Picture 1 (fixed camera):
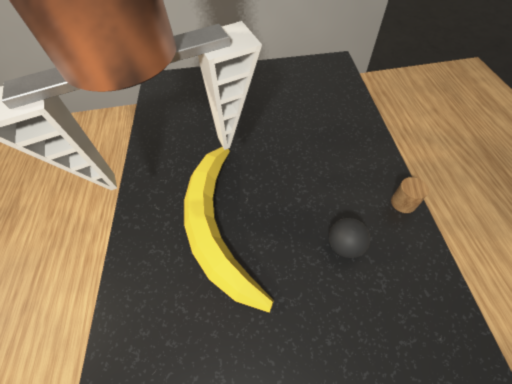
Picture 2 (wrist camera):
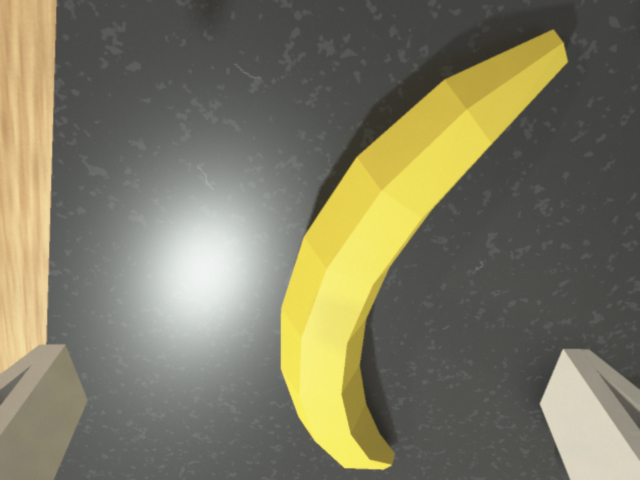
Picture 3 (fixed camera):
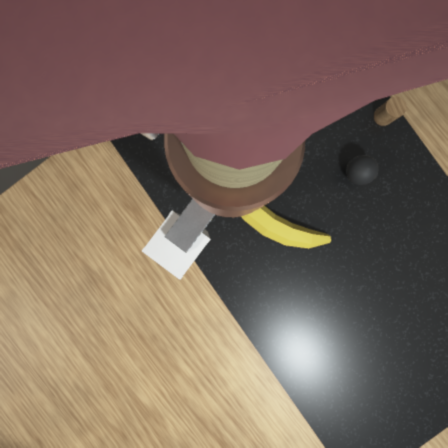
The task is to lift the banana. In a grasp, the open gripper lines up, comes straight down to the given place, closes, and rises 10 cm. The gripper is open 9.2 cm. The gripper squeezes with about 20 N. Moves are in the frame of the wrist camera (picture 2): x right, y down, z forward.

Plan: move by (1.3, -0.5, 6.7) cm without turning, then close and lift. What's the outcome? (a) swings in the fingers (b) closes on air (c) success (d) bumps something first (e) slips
c
